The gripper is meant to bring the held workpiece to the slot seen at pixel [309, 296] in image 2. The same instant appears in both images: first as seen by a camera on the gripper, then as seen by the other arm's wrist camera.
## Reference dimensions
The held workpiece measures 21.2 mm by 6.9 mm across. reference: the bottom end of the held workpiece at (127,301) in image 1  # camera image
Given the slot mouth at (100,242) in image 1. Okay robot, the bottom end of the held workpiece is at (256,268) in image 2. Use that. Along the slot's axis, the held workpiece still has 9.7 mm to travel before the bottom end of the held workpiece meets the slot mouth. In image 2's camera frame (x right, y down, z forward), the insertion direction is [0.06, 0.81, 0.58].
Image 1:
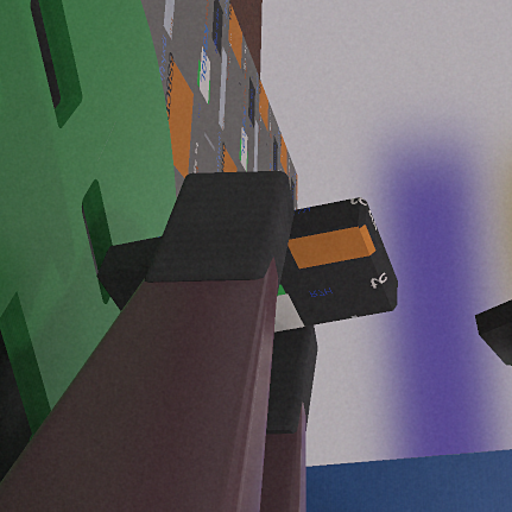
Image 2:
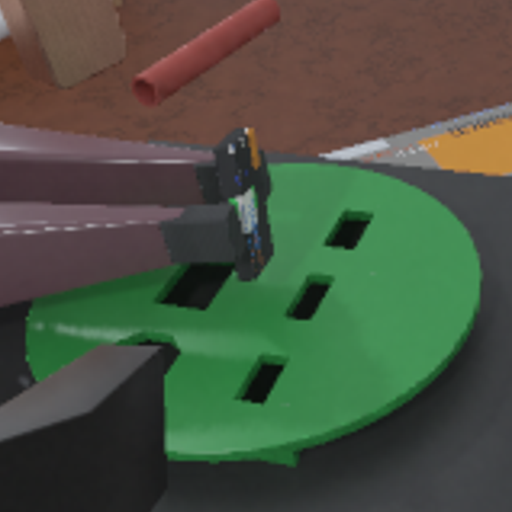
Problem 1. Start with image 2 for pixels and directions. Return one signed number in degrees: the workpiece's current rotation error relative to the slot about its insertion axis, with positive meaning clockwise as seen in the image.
-9.4
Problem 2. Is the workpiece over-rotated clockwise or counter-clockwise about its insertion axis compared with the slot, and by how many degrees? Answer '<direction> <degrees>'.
counter-clockwise 9.4
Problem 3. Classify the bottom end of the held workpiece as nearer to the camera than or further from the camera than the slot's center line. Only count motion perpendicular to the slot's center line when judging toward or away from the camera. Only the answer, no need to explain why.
further
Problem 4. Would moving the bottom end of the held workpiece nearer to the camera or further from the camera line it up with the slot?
nearer
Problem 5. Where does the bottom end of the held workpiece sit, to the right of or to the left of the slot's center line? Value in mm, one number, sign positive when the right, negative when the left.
-15.5
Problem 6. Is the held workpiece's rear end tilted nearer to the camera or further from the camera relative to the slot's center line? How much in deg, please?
13.4° further
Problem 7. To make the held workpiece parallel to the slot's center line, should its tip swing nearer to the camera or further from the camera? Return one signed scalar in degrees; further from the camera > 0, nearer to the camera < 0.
13.4
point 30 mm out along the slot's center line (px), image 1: (257,231)
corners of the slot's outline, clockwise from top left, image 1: (97,174), (119,276), (104,309), (79,203)
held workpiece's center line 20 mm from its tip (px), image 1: (235,281)
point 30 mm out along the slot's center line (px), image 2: (298,223)
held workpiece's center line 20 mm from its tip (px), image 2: (247,212)
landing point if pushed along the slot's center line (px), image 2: (261,290)
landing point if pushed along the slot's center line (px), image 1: (70,305)
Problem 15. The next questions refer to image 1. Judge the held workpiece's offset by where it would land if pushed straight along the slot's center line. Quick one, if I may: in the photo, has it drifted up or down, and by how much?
Down, 10.9 mm
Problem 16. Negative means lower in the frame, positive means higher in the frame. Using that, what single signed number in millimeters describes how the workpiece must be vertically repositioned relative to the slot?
+10.9 mm
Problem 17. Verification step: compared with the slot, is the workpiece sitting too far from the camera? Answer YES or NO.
NO
